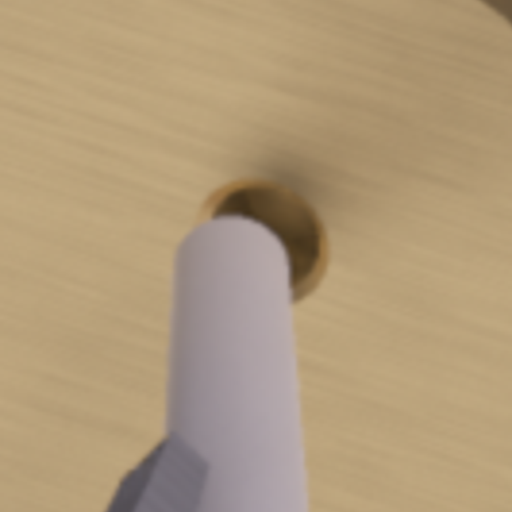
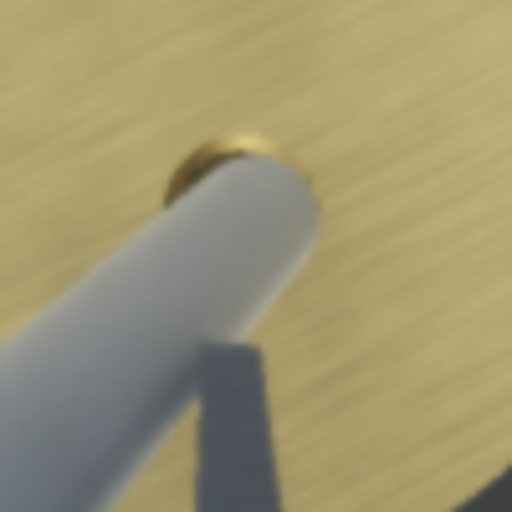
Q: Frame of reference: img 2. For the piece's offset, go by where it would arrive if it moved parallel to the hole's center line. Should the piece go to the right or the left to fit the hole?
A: It should go to the left.
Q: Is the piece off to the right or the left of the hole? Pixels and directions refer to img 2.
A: It's off to the right.
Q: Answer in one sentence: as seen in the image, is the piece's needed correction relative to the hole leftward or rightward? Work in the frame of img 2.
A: Its needed correction is leftward.
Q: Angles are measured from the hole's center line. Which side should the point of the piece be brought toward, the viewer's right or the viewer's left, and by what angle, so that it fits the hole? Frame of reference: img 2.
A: The viewer's left, 13°
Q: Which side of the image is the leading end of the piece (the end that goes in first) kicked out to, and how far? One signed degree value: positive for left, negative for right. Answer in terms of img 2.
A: -13°
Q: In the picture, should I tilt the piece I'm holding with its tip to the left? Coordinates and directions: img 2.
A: Yes
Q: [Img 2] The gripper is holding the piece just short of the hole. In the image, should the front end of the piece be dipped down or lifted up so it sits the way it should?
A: down
